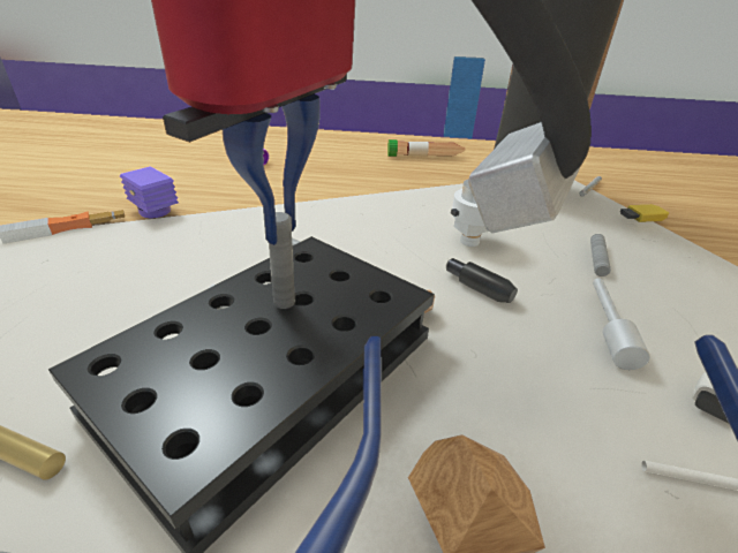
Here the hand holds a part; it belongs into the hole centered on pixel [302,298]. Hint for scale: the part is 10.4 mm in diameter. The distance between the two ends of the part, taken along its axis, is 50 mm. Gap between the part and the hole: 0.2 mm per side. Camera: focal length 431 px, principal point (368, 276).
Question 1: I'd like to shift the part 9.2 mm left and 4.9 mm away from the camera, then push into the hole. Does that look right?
Not yet. That move goes the wrong way. Tilt the part's top 4 degrees away from the camera, pivoting on its tip. Shift the part 9.2 mm right and 4.9 mm away from the camera. Then slide it straight in.
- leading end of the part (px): (284, 303)
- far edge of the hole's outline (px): (302, 292)
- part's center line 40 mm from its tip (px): (279, 235)
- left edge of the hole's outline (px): (292, 299)
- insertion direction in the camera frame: [-0.04, 0.82, 0.57]
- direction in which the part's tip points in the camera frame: [-0.07, 0.78, 0.62]
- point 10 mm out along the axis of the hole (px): (301, 282)
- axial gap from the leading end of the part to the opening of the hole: 1.7 mm
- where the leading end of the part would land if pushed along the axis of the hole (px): (284, 306)
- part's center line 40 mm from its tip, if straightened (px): (277, 232)
